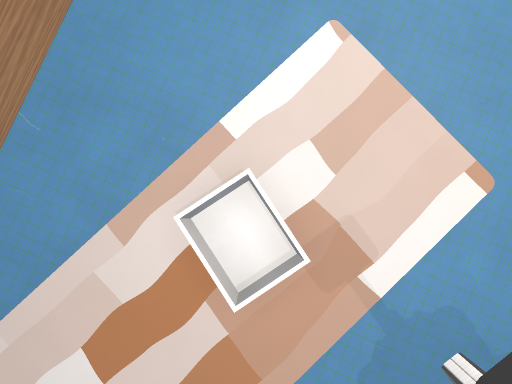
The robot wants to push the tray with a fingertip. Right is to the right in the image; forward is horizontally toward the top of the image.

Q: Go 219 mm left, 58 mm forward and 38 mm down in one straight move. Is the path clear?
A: Yes
